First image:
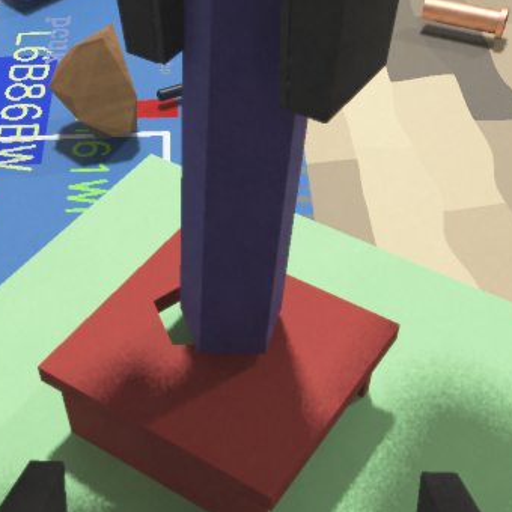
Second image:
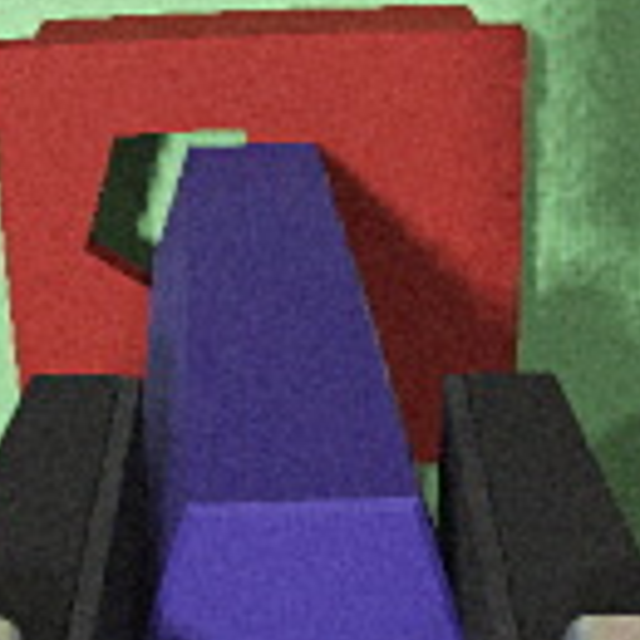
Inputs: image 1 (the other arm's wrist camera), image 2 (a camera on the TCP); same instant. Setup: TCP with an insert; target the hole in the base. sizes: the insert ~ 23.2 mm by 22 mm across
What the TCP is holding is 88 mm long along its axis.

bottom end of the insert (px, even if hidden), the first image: (230, 322)
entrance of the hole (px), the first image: (204, 311)
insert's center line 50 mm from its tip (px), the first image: (245, 133)
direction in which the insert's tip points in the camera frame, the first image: [-0.02, 0.62, 0.78]
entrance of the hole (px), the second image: (183, 215)
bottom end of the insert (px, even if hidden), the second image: (252, 225)
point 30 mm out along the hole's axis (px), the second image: (170, 315)
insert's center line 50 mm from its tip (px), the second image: (274, 399)
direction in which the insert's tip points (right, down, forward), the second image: [-0.06, -0.43, 0.90]
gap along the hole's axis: 1.8 mm
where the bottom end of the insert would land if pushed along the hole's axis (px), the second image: (252, 220)
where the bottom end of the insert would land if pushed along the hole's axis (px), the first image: (230, 327)
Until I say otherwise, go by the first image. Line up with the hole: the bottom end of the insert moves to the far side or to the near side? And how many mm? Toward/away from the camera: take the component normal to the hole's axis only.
far side, 5.3 mm
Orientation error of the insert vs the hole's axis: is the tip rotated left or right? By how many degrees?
left, 3°
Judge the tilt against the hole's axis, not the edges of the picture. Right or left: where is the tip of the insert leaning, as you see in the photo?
left
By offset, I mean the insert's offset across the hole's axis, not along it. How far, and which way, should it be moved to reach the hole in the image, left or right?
6.1 mm left
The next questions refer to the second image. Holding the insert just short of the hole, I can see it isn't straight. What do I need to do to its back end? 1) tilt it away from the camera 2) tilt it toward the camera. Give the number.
1
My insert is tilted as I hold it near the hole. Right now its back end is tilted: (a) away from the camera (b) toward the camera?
b
